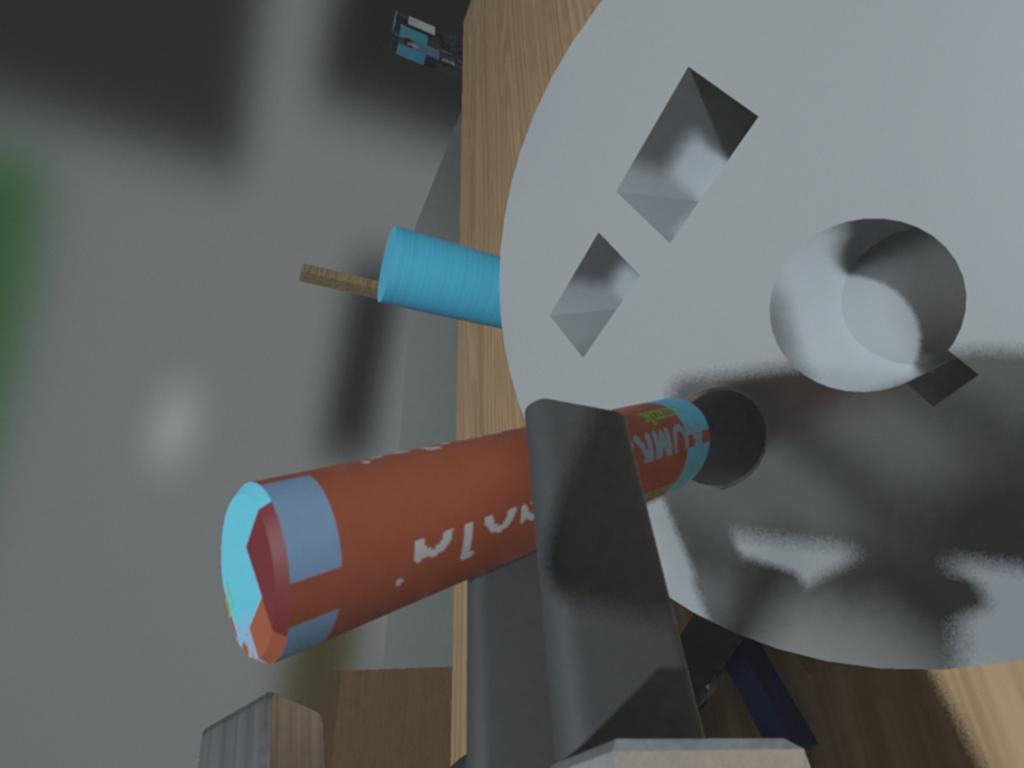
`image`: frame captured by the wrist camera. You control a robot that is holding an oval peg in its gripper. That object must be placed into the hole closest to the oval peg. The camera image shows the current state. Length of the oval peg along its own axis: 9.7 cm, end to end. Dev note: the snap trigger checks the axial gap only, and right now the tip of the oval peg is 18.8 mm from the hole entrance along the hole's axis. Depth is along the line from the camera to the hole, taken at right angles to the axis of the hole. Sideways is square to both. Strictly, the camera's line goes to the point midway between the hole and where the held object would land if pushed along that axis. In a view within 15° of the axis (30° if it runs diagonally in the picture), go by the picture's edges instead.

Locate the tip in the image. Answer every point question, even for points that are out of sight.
[664, 445]
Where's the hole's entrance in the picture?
[713, 439]
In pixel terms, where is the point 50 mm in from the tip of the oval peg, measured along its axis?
[518, 491]
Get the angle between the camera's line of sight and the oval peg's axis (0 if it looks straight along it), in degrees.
33°
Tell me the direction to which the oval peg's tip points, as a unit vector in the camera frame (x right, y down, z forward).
[0.73, -0.09, 0.68]
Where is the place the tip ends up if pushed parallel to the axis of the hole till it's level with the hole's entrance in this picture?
[705, 430]
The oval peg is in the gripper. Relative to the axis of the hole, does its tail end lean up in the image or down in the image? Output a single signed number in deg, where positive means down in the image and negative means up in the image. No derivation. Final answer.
-2
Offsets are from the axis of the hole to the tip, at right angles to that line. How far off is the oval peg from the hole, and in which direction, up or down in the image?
3.0 mm up
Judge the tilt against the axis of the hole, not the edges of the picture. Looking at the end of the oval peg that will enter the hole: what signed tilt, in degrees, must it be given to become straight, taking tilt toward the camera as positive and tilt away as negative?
5°
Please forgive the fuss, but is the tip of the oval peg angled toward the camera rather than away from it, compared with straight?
No
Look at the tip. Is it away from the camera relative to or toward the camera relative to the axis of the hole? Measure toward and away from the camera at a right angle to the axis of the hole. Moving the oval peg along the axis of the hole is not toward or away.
away
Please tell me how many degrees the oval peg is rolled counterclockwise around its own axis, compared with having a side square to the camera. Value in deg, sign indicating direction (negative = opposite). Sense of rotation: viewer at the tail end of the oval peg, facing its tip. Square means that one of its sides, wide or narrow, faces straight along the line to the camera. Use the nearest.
23
